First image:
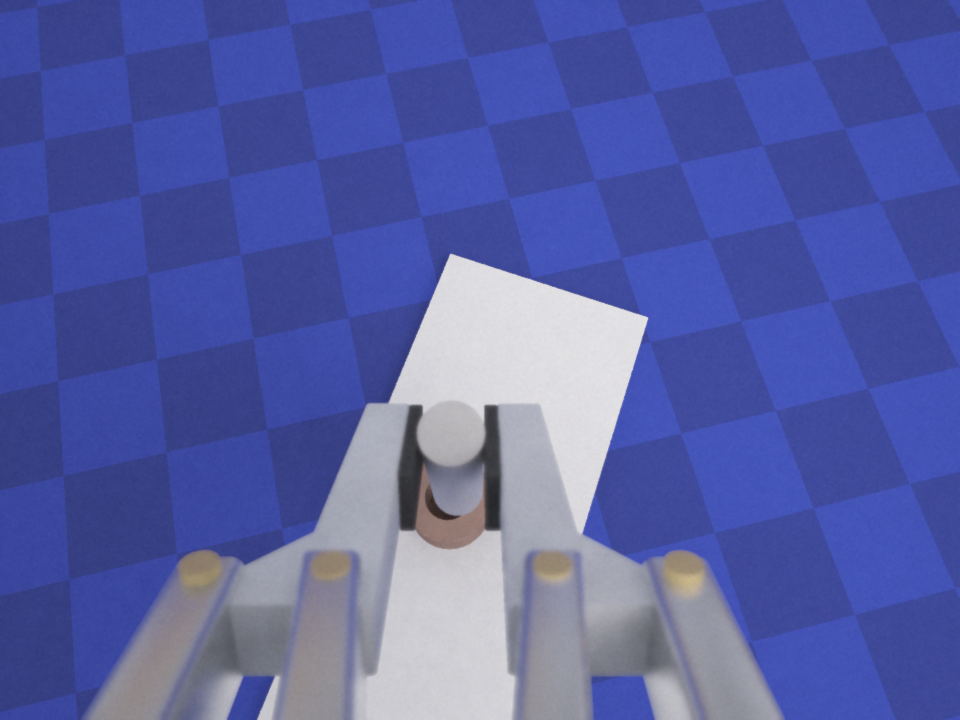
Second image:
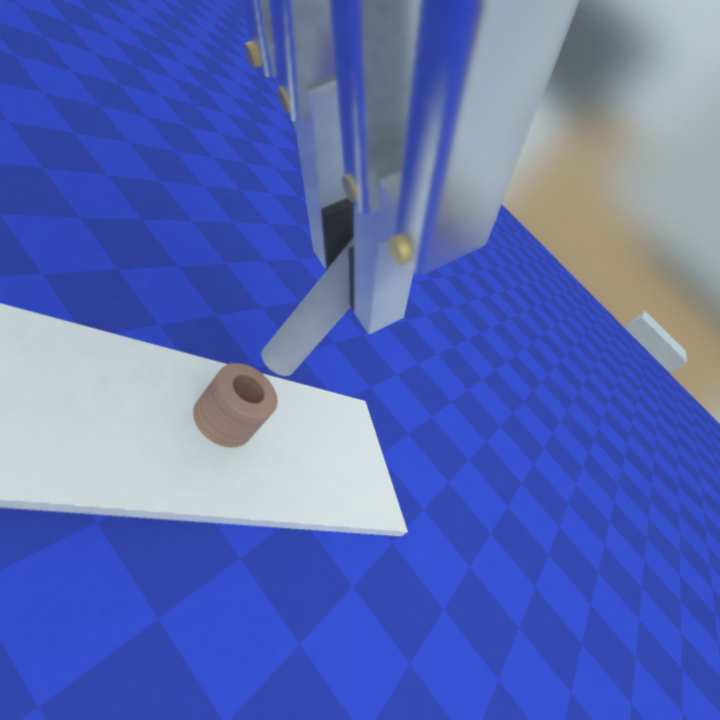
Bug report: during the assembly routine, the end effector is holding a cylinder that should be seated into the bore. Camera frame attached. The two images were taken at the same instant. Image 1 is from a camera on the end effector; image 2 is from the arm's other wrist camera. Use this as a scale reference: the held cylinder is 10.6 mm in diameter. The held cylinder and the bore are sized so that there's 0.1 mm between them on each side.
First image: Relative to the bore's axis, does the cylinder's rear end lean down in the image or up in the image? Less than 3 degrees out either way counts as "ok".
ok
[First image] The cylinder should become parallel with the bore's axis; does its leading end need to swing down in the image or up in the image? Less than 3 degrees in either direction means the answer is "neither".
neither
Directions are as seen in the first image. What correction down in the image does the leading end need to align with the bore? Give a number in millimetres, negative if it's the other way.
-1.5
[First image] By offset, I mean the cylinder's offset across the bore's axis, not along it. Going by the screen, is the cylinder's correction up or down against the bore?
The correction is up on the screen.
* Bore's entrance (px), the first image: [447, 496]
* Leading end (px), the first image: [457, 490]
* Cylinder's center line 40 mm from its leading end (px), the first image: [452, 443]
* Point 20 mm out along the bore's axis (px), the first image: [444, 480]
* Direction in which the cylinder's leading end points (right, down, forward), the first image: [0.00, 0.36, 0.93]
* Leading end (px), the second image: [277, 361]
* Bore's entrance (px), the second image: [248, 389]
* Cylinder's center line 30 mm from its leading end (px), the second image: [339, 287]
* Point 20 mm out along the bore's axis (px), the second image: [283, 346]
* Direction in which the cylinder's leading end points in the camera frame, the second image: [-0.60, 0.63, 0.49]
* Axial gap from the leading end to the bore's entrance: 17.0 mm
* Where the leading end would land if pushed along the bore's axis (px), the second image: [248, 396]
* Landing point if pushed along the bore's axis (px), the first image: [459, 503]
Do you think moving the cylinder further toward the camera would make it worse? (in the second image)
Yes
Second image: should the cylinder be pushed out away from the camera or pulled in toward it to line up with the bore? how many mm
pushed out away from the camera, 2.8 mm
